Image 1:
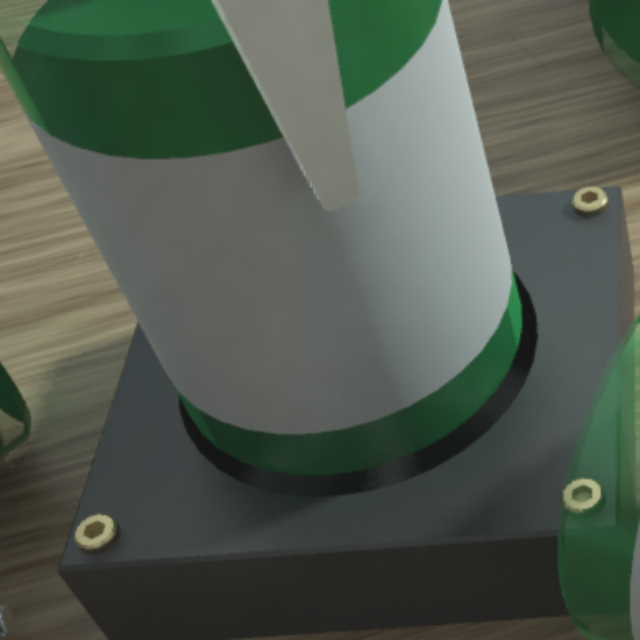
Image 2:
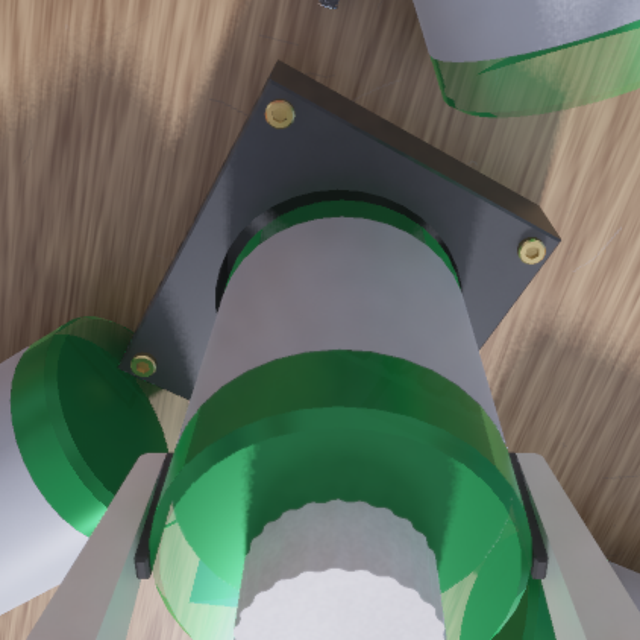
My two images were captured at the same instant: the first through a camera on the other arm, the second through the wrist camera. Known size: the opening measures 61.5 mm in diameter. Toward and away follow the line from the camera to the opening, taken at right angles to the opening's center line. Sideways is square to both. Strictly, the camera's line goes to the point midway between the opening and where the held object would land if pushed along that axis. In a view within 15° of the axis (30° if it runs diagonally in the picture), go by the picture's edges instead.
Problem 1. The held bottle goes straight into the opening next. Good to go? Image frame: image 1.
Yes. It's lined up and straight, so push it straight in.
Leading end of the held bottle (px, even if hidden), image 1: (355, 346)
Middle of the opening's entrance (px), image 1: (358, 351)
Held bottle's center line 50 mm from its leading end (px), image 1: (264, 110)
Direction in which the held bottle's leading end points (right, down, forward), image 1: [0.08, 0.65, 0.76]
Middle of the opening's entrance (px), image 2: (338, 305)
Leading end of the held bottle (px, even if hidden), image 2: (343, 306)
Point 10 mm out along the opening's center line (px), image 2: (338, 326)
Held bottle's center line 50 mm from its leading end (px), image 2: (341, 437)
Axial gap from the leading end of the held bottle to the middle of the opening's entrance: 0.3 mm
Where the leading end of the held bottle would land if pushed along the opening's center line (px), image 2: (343, 305)
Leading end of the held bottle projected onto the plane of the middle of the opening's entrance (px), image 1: (355, 348)
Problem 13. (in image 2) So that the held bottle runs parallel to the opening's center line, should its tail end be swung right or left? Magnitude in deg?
0 degrees
